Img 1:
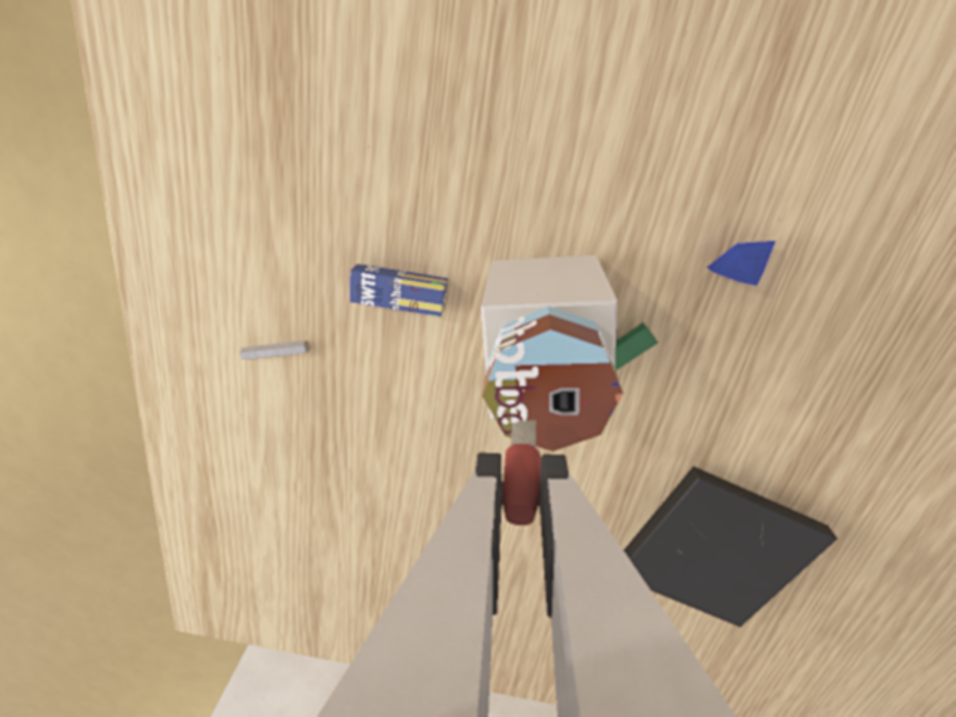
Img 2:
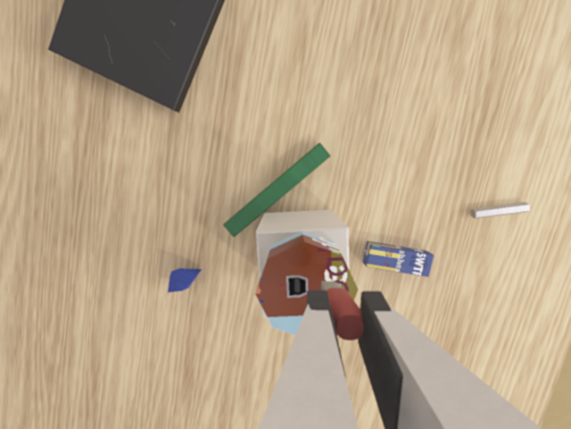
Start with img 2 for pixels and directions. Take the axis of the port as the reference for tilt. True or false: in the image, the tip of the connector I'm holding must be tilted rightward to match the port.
True
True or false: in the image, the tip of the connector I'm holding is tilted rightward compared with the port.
False
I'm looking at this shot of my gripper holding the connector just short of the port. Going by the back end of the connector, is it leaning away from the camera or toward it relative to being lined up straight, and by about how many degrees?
Toward the camera, 5°
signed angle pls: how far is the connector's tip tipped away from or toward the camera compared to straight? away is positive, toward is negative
+5°
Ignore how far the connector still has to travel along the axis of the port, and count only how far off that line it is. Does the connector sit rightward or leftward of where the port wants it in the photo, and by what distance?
Rightward, 13.6 mm
